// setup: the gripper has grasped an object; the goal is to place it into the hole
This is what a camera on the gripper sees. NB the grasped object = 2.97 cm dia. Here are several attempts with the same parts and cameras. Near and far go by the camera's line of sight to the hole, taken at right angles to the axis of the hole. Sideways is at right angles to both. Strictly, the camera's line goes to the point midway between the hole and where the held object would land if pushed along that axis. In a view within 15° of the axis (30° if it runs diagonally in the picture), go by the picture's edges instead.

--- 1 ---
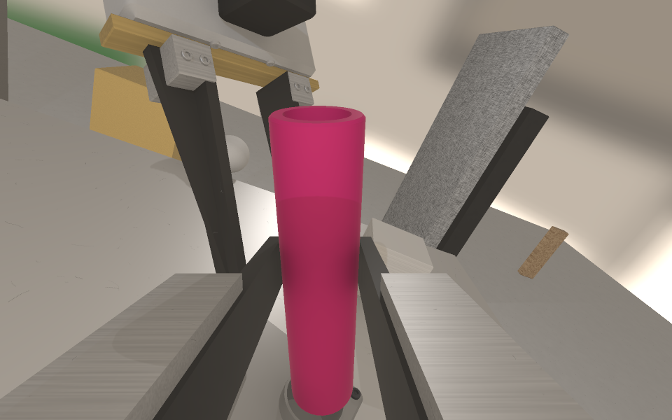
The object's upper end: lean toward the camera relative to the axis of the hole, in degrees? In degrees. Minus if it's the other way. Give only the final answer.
11.5
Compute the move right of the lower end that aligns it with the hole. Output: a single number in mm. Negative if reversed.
0.1
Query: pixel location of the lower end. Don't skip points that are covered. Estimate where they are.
(322, 384)
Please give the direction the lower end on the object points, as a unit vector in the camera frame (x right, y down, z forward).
[-0.01, 0.89, 0.46]

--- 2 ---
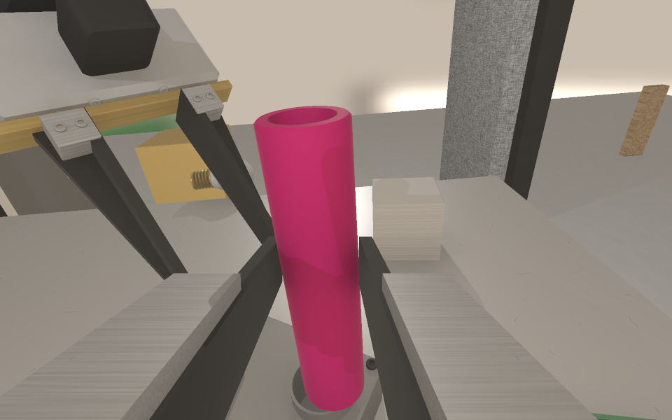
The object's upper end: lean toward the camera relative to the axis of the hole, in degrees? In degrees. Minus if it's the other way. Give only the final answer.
0.0
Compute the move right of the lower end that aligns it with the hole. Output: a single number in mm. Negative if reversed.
-5.9
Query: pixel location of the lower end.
(334, 380)
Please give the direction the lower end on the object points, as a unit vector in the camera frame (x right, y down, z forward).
[0.07, 0.87, 0.48]

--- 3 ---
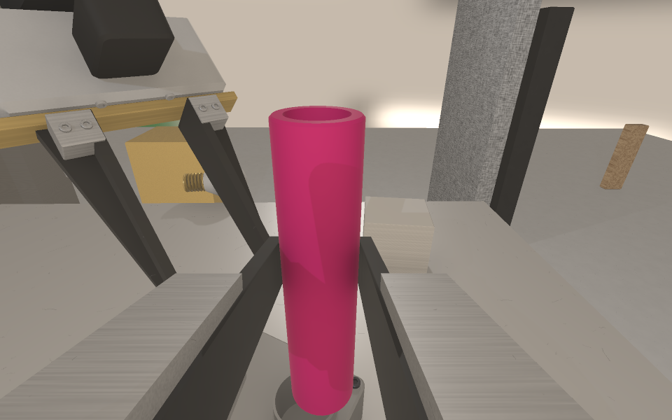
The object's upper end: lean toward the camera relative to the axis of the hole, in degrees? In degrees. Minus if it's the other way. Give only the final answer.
0.0
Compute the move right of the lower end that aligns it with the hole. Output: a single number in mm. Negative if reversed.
-8.5
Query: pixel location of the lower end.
(322, 384)
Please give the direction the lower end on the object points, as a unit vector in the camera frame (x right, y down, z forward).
[-0.01, 0.89, 0.46]

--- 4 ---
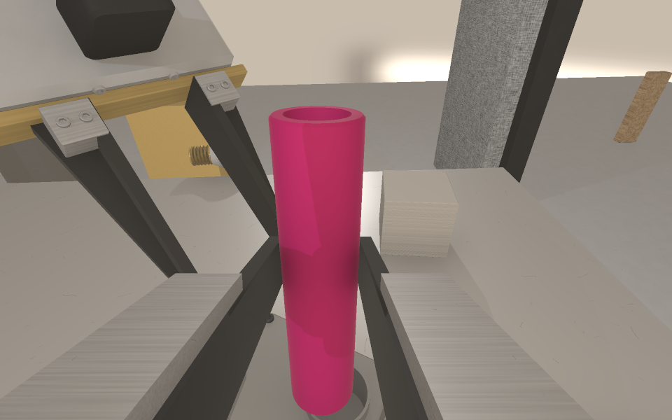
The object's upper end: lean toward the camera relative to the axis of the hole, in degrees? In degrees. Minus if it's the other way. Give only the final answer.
-7.1
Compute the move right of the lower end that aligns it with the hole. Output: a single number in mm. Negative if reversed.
7.1
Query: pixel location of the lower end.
(322, 384)
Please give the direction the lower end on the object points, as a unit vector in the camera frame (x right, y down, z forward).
[-0.01, 0.89, 0.46]

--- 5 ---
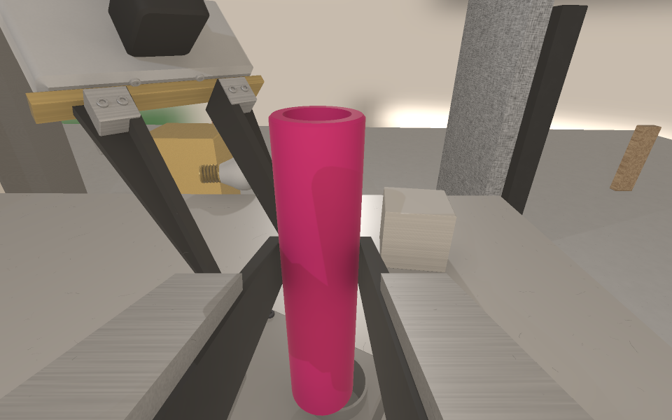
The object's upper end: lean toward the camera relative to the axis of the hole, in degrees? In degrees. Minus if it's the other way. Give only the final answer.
0.0
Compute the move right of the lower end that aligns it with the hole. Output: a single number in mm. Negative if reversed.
6.3
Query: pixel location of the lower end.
(322, 384)
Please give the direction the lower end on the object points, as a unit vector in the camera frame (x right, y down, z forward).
[-0.01, 0.89, 0.46]

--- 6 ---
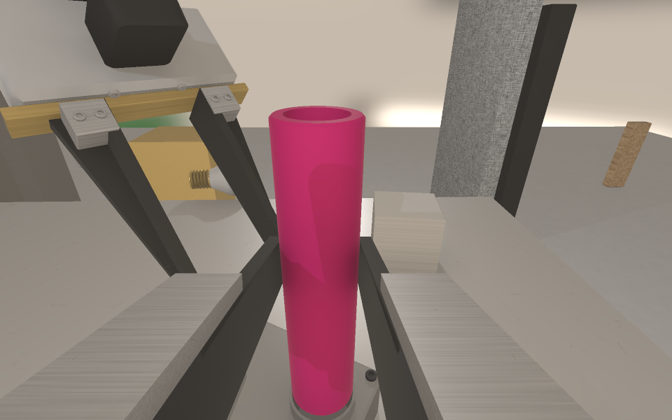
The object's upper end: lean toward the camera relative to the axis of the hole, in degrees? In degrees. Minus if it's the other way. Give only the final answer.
0.0
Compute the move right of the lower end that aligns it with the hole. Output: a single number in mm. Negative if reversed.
0.0
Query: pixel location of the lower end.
(322, 384)
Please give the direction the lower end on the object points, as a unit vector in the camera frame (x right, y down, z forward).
[-0.01, 0.89, 0.46]

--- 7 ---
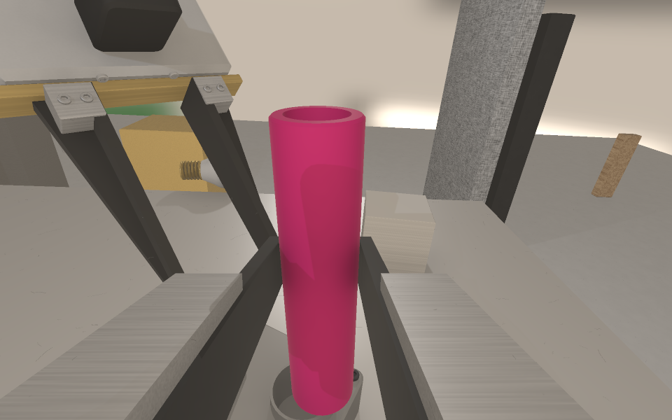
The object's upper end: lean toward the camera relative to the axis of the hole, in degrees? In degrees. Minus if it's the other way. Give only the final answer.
-0.5
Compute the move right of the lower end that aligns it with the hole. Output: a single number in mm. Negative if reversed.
-9.1
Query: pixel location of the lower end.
(322, 384)
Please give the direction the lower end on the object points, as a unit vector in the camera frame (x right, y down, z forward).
[-0.01, 0.89, 0.46]
